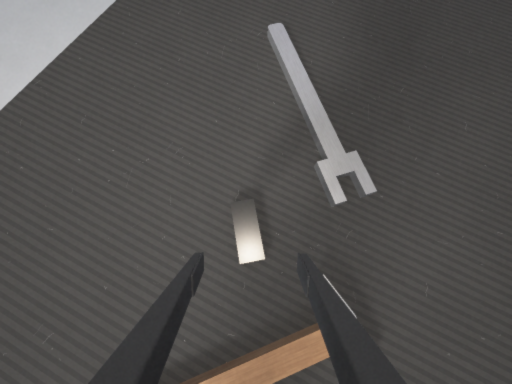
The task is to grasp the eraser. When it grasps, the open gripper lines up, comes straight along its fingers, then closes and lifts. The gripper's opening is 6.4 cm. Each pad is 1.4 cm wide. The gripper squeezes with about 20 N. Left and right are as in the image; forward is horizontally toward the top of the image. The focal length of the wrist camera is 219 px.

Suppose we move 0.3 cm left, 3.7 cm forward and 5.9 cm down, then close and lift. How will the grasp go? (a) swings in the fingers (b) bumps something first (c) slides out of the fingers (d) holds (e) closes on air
d

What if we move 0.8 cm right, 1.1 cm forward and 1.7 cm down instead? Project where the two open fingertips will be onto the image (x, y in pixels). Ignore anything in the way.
(219, 246) and (301, 247)

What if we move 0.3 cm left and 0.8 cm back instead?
(198, 273) and (293, 273)
